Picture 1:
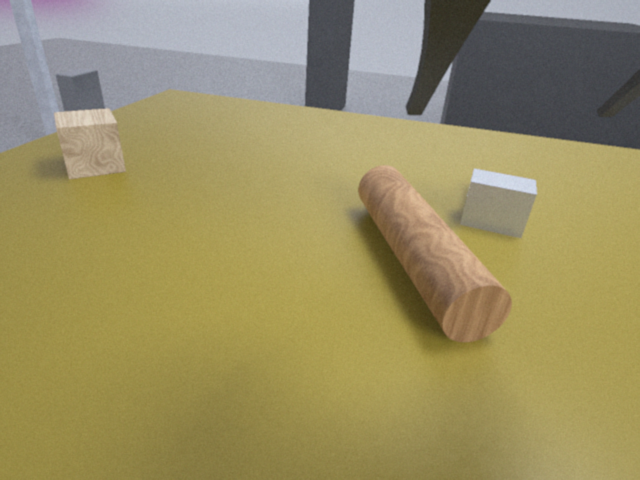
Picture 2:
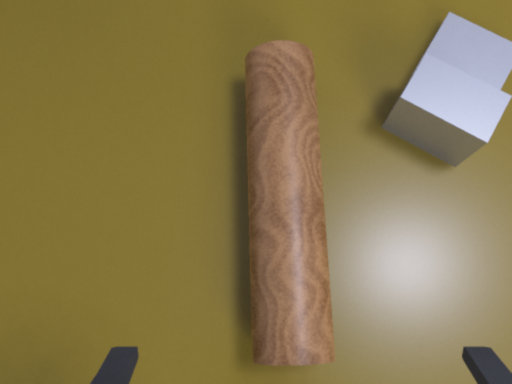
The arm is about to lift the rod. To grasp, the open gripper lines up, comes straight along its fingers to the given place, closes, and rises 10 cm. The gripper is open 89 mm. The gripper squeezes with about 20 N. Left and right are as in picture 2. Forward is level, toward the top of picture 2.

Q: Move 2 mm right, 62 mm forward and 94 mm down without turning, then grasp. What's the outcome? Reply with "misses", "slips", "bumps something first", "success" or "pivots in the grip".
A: slips

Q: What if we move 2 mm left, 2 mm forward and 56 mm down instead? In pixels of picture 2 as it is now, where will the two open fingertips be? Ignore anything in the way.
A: (172, 334) and (396, 334)

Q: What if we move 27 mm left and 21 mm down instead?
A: (71, 346) and (348, 346)

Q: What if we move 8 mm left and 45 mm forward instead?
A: (123, 194) and (418, 193)
